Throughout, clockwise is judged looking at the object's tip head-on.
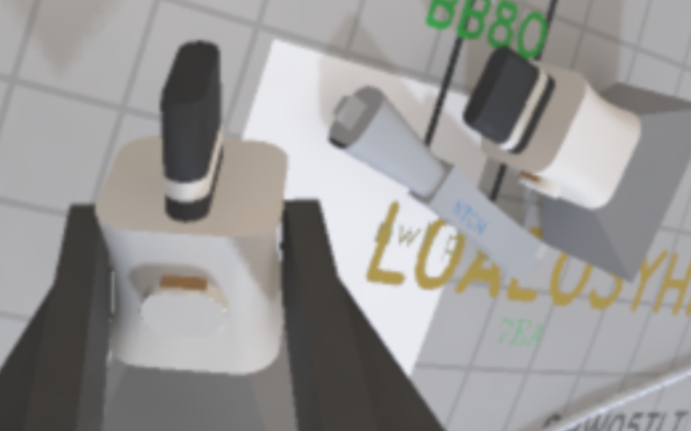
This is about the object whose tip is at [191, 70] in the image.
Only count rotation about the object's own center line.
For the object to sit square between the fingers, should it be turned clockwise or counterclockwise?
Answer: Counterclockwise

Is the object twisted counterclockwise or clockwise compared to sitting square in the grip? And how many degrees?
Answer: Clockwise, 9°
